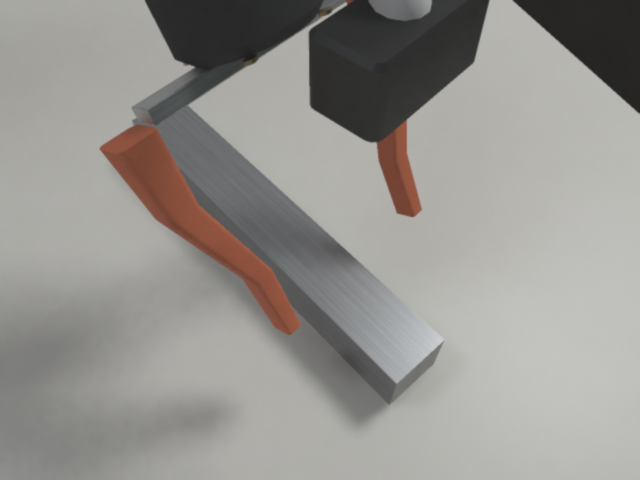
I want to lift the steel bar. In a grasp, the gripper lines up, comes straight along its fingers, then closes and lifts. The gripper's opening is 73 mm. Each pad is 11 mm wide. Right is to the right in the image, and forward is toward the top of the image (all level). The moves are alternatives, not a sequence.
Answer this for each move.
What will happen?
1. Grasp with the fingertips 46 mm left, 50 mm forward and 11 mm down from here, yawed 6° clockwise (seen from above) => The fingers miss it, and close on air.
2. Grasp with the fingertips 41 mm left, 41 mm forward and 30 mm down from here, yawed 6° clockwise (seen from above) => It's held firmly, and lifts cleanly.
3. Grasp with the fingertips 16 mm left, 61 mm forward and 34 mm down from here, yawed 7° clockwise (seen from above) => A finger hits the steel bar on the way in.
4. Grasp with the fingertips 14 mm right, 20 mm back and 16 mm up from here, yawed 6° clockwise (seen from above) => The fingers miss it, and close on air.
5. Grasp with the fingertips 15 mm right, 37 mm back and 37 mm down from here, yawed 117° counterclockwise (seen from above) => It slips out as the fingers close.
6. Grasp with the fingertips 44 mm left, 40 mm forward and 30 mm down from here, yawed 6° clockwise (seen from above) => It's held firmly, and lifts cleanly.
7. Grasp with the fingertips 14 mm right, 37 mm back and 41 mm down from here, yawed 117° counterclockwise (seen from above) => It slips out as the fingers close.
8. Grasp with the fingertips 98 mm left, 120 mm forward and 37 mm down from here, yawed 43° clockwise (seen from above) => It slips out as the fingers close.
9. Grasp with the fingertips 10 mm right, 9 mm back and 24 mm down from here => It swings in the fingers, since they grip too far from its center of mass.
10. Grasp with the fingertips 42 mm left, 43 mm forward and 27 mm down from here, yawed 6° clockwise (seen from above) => It's held firmly, and lifts cleanly.
